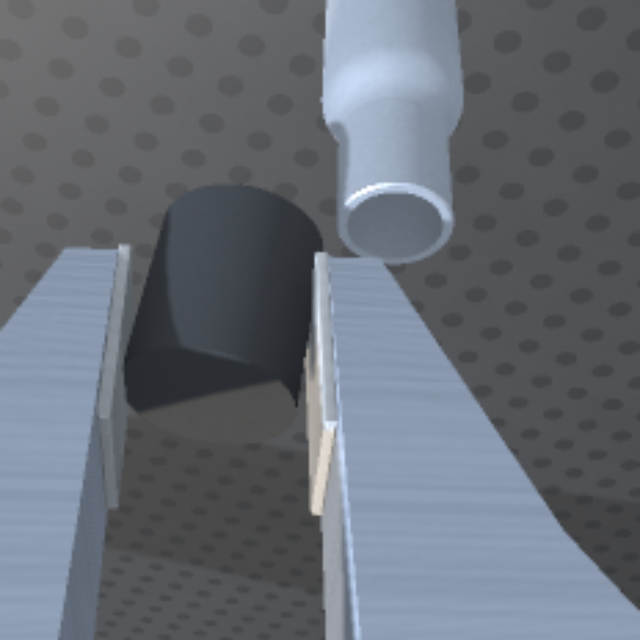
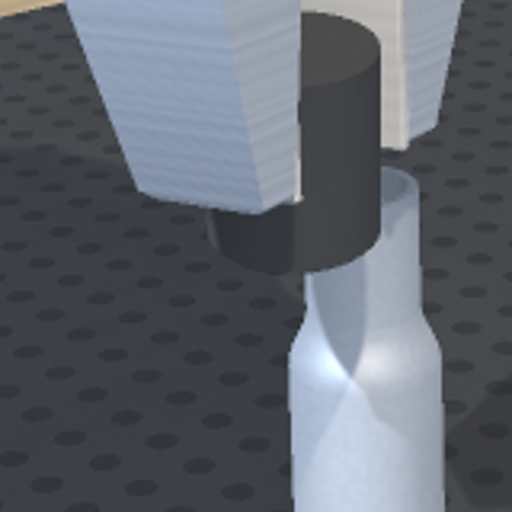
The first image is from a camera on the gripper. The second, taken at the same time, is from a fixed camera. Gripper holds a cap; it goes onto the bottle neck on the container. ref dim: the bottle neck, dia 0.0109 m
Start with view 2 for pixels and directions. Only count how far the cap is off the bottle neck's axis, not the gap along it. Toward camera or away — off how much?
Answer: 13 mm toward the camera.

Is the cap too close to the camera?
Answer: Yes.

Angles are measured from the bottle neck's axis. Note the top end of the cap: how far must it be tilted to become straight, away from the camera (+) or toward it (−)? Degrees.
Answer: 7°

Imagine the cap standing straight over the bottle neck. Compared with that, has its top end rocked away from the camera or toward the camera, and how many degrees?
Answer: Toward the camera, 7 degrees.

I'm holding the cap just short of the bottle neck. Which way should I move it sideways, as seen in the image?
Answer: Right.
